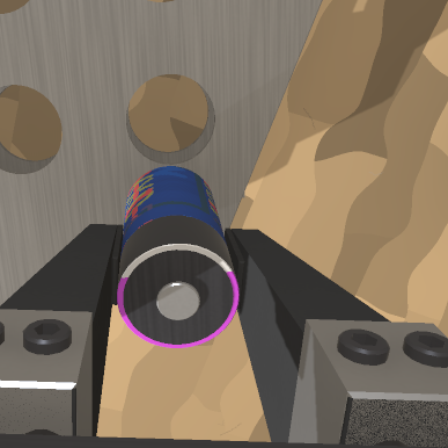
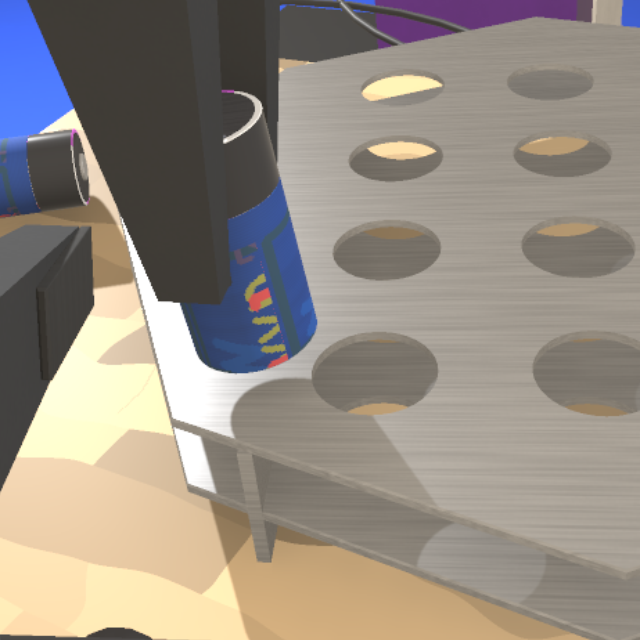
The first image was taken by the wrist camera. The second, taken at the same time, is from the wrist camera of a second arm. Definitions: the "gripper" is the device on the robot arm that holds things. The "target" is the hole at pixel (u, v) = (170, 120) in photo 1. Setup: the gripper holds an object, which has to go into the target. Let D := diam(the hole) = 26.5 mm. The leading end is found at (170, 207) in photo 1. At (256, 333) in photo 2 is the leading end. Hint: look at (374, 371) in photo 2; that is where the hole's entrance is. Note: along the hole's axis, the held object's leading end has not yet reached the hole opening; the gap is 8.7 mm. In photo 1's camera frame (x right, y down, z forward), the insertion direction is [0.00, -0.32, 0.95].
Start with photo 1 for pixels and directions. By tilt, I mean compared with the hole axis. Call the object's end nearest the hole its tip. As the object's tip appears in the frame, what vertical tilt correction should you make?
Tip tilted down
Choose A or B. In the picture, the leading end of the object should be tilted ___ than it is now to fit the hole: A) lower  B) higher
A
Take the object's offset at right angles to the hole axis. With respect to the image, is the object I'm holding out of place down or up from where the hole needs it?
down
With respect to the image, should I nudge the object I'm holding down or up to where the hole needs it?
up
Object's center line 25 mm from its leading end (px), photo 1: (173, 246)
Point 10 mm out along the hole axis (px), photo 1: (171, 125)
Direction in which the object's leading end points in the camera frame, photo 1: [0.00, -0.43, 0.90]
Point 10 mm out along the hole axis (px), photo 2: (371, 333)
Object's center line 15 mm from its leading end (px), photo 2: (239, 275)
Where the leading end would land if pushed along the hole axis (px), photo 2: (261, 366)
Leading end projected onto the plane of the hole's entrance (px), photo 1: (169, 199)
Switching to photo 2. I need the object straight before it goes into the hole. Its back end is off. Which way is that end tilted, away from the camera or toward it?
Away from the camera.
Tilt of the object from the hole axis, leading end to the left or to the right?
Right
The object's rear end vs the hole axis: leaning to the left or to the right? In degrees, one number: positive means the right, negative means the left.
-6
